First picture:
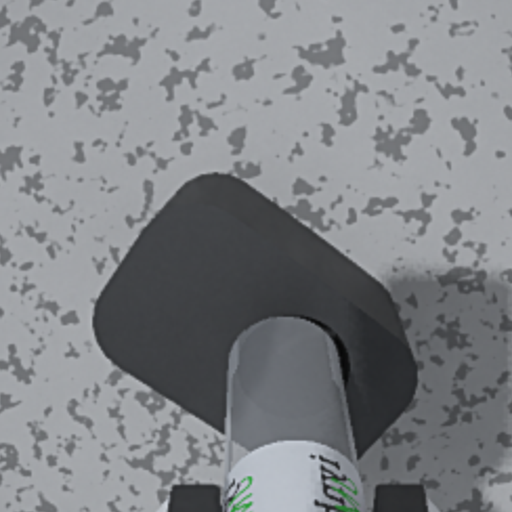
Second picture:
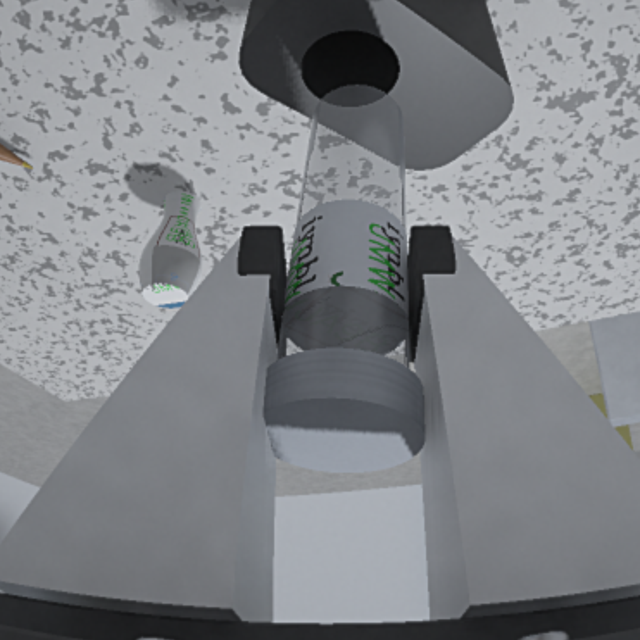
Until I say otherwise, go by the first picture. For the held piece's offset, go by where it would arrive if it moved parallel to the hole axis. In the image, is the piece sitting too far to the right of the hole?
No
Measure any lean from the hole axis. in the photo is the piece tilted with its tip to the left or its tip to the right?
left
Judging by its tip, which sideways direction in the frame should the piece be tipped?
Right
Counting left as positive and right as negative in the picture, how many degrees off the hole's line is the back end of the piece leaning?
-3.2°
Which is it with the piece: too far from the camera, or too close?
Too close to the camera, 5.9 mm.
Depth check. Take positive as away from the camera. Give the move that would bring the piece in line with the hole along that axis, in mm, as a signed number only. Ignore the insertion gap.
+5.9
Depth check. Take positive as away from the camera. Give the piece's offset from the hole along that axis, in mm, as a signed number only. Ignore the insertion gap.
-5.9
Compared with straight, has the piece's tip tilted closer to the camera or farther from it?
Closer to the camera.
